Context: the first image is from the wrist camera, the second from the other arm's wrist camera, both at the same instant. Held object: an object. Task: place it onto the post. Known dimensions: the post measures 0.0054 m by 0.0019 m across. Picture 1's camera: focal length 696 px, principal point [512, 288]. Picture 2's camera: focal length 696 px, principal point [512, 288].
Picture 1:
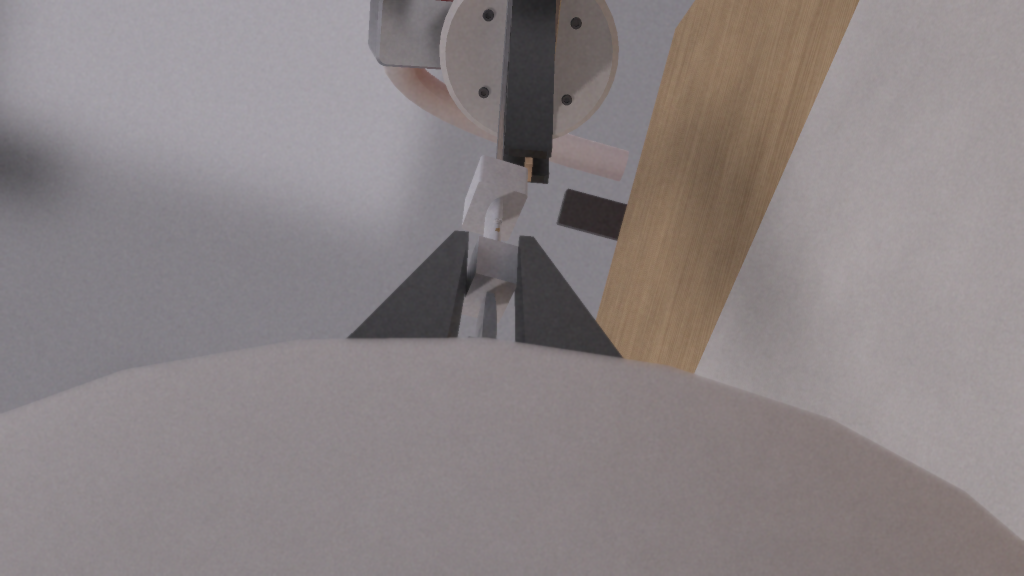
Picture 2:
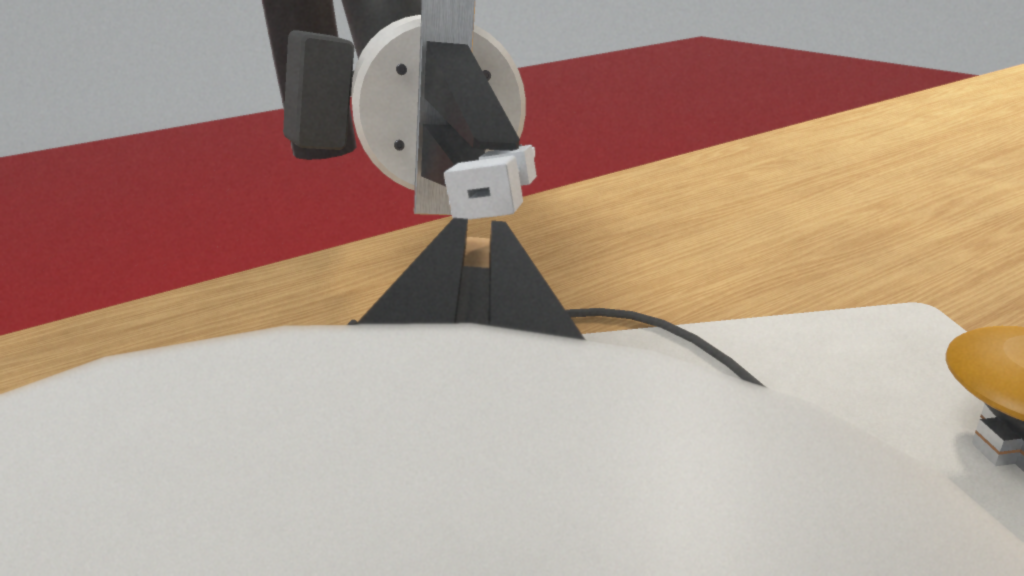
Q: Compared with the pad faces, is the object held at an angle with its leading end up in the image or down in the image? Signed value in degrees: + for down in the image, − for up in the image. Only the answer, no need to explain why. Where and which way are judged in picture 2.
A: 0
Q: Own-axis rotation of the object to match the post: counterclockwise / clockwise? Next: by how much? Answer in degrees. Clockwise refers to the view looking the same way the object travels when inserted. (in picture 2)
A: counterclockwise, 15 degrees
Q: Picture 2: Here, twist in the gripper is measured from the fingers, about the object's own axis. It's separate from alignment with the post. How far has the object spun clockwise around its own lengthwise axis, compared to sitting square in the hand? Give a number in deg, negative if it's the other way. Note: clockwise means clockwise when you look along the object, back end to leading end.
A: +15
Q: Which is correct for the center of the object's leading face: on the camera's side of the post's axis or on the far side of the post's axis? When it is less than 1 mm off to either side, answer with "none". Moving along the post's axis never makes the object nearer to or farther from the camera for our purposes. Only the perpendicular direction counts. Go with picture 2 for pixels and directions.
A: camera's side
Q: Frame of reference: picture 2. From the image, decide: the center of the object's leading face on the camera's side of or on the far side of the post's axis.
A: camera's side
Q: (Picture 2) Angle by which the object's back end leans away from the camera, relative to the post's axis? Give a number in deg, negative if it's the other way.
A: +1
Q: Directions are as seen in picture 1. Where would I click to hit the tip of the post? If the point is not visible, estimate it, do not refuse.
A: [528, 172]
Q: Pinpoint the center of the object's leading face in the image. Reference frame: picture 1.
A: [495, 184]
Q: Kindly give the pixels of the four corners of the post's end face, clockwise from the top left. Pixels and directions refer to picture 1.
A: [525, 163], [532, 164], [530, 181], [524, 181]
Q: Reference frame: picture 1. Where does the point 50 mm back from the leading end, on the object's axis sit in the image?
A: [486, 318]
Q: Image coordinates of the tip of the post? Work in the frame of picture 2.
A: [478, 241]
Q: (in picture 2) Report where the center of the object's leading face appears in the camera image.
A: [478, 192]
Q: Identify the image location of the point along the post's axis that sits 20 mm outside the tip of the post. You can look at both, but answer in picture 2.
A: [479, 218]
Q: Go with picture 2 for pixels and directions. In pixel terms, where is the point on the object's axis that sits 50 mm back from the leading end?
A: [516, 160]
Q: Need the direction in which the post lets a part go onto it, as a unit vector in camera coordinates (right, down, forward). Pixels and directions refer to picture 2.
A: [0.02, 0.37, -0.93]
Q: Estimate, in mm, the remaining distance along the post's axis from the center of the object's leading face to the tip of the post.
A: 12 mm
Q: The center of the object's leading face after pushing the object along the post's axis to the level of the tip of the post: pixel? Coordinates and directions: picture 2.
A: [477, 205]
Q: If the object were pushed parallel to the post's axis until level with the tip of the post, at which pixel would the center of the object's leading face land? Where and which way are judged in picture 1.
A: [497, 168]
